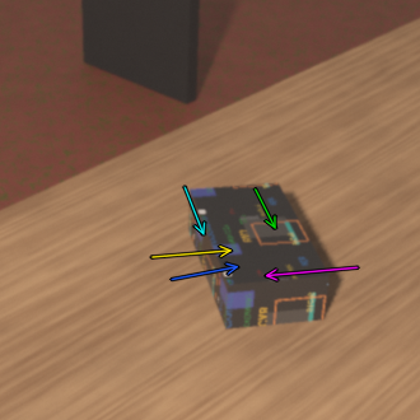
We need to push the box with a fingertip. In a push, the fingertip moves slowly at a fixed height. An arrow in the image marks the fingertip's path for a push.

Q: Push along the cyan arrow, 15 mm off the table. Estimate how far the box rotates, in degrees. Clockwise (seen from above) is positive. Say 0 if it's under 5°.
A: -20
